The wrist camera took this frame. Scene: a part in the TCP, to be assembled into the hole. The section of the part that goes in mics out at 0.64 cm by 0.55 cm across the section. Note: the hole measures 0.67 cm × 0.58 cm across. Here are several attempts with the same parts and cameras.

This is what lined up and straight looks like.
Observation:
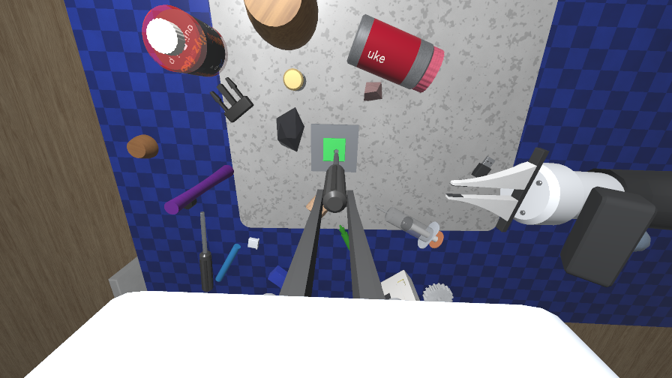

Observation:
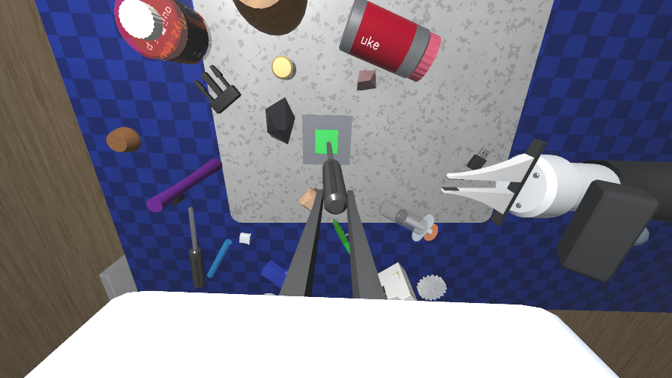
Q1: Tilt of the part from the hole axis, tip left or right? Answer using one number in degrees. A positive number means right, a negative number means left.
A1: -2
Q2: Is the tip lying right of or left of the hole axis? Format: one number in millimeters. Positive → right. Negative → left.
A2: 0.0
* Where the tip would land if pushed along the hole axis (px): (328, 142)

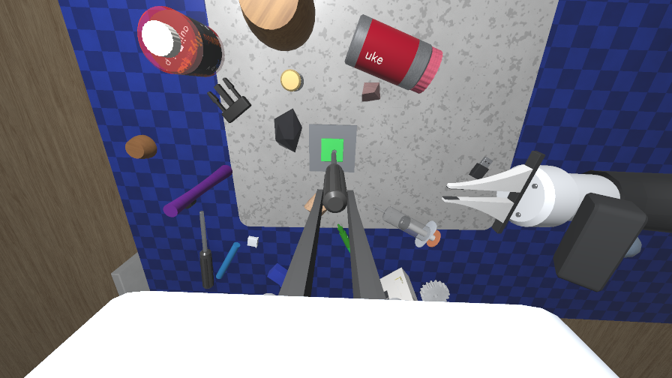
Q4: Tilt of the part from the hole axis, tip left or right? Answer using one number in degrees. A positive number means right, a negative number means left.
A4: -2
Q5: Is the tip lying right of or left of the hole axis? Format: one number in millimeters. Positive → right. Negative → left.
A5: -0.8
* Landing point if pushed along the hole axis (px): (333, 150)

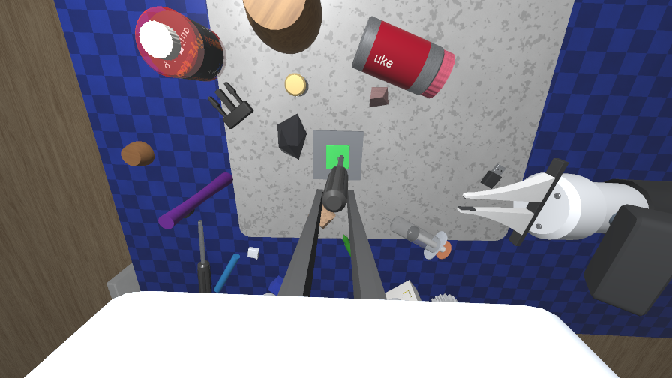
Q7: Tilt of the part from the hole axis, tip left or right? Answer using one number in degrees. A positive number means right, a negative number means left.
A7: 3
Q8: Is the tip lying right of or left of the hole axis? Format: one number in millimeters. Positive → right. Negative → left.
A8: 2.0
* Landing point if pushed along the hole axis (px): (341, 157)

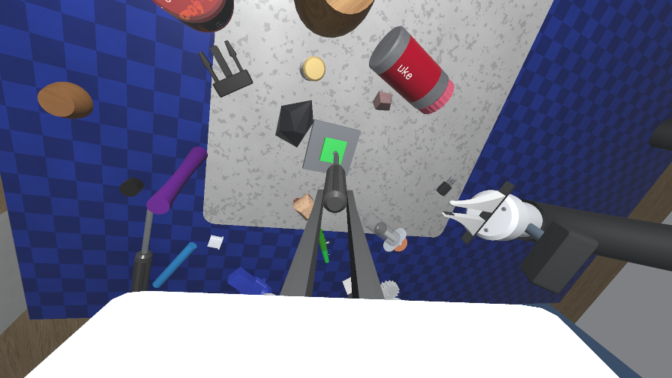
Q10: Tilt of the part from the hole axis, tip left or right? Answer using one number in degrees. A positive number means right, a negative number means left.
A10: 16
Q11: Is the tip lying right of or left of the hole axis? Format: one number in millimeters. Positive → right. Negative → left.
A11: 0.0
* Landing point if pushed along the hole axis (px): (335, 153)

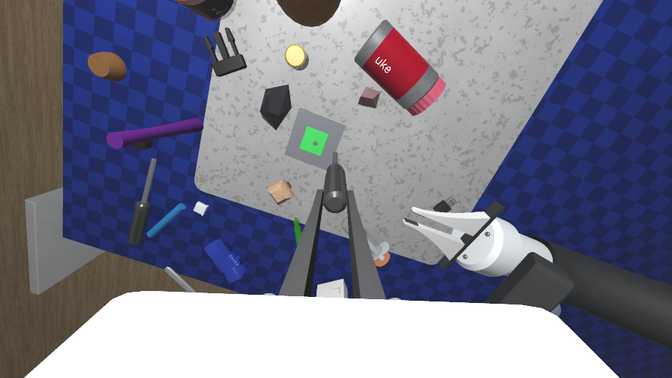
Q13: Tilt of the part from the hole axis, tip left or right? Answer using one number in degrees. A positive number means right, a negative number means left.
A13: -1
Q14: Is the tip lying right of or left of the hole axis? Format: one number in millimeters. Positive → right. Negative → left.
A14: 26.0
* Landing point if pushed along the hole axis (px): (335, 151)
